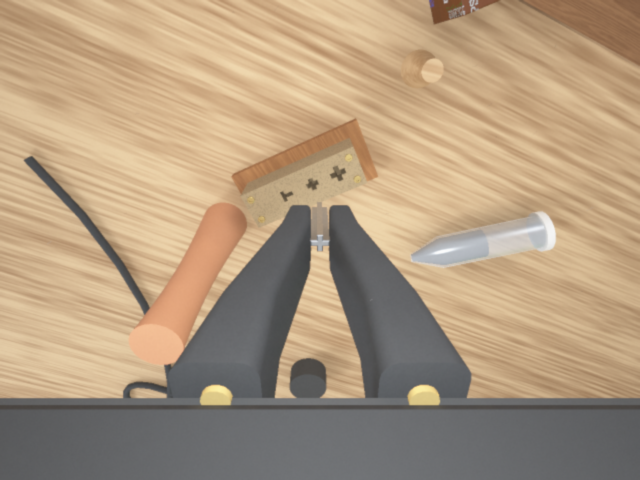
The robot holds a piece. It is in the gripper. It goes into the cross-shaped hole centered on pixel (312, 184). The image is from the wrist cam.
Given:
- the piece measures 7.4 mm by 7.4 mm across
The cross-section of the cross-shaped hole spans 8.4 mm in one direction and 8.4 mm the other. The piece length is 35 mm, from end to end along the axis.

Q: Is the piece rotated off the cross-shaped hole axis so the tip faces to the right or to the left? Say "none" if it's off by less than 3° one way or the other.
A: none
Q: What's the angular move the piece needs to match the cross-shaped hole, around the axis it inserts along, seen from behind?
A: 24 degrees counterclockwise
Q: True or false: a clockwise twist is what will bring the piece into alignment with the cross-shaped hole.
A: False
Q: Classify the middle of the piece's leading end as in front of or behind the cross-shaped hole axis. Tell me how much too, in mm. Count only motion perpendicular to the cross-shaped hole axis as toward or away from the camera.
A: In front, 13.9 mm
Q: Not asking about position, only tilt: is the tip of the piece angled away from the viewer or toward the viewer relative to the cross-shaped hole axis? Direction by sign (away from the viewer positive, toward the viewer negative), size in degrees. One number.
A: -1
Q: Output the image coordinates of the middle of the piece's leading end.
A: (319, 208)
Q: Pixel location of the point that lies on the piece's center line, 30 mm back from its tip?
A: (320, 238)
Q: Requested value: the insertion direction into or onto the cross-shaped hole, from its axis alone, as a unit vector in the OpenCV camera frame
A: [-0.01, -0.45, 0.89]
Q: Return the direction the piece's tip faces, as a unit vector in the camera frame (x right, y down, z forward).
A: [-0.01, -0.47, 0.88]
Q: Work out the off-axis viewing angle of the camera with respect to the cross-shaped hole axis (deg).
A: 18°
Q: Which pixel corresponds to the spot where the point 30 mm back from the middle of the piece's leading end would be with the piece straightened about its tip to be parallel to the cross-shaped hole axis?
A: (319, 237)
